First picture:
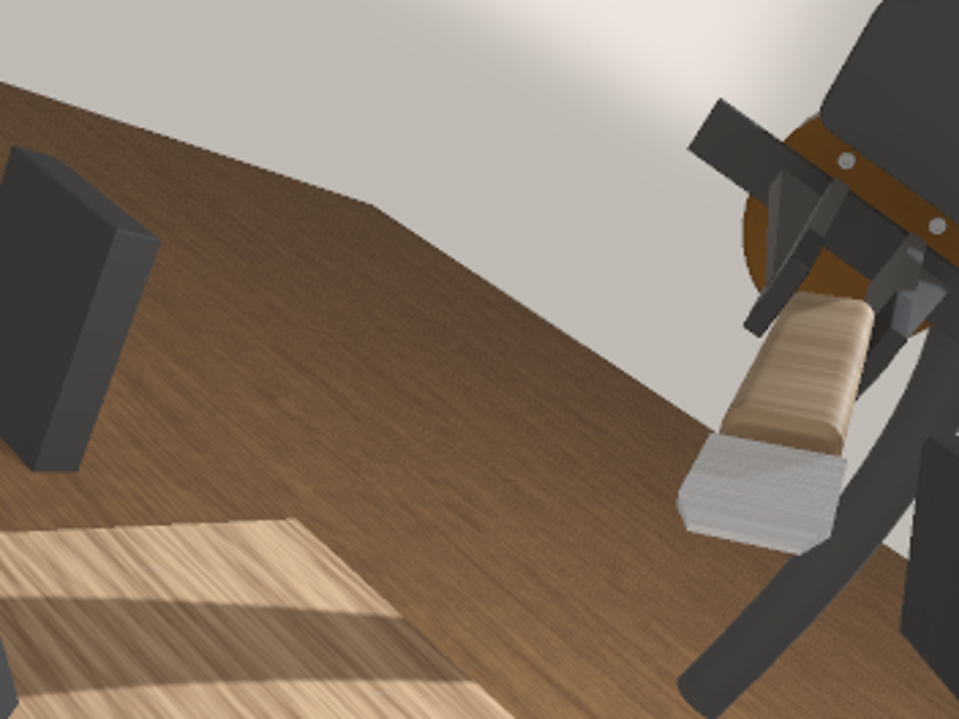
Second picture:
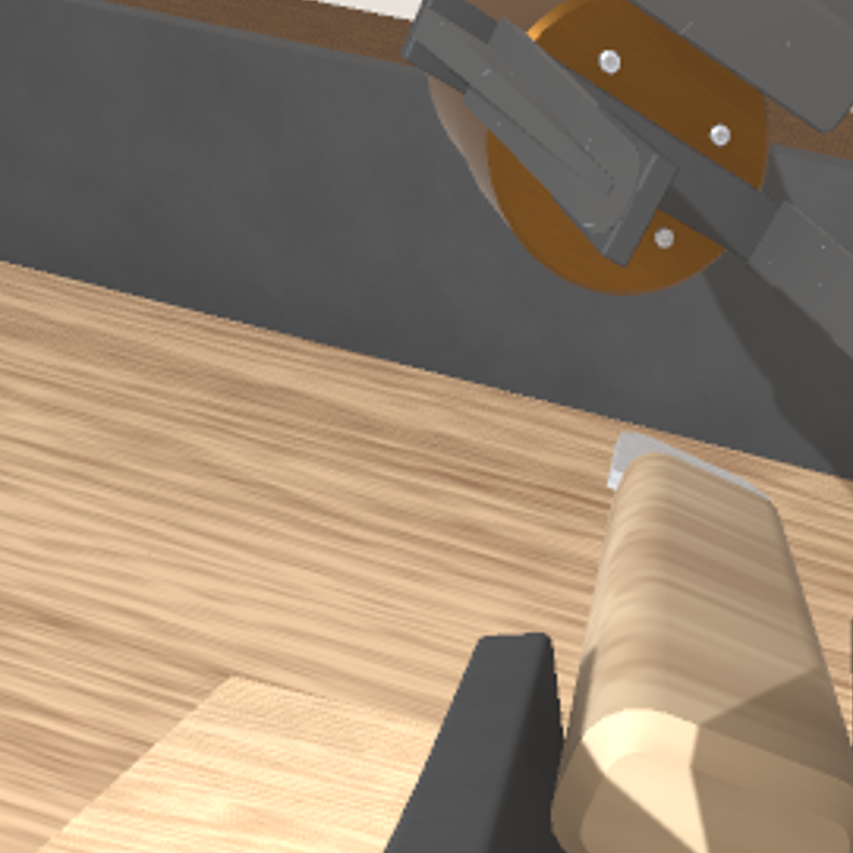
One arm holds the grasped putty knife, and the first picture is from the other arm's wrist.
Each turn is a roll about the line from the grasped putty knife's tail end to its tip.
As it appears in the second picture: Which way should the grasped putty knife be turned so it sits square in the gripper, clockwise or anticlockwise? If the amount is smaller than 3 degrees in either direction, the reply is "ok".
anticlockwise
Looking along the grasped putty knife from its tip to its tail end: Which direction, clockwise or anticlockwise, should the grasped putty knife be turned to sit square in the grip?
clockwise
